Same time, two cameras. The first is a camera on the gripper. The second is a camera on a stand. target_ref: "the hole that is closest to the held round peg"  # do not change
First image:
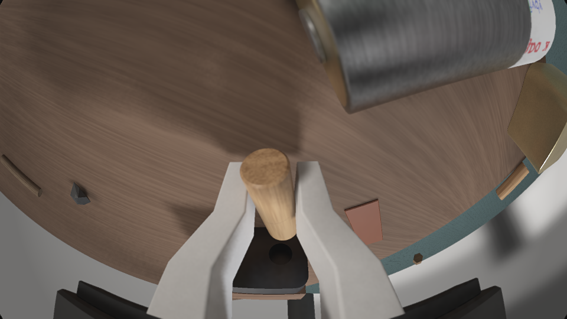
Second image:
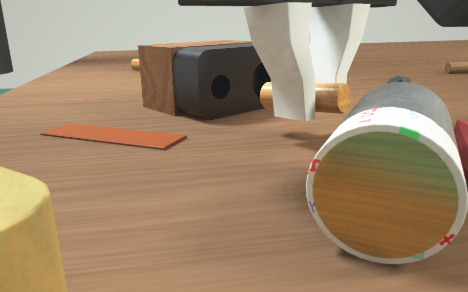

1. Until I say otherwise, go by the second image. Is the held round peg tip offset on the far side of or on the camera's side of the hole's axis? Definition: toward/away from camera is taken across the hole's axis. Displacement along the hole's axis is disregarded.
camera's side
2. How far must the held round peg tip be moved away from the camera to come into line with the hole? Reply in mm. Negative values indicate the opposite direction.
+1
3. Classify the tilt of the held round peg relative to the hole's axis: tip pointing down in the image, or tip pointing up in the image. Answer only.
down
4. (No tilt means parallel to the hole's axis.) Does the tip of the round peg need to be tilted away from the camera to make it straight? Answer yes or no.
yes
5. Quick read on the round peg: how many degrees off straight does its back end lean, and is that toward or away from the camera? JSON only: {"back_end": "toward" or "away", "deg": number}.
{"back_end": "away", "deg": 6}
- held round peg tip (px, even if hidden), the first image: (283, 226)
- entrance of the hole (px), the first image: (280, 253)
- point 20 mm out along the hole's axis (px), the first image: (280, 241)
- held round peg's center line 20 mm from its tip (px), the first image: (276, 204)
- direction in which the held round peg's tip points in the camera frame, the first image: [0.12, 0.65, 0.75]
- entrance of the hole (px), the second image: (220, 87)
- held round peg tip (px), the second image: (267, 95)
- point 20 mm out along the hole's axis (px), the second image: (244, 91)
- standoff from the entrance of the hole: 38 mm
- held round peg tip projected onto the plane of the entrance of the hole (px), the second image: (218, 86)
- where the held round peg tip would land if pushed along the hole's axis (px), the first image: (282, 254)
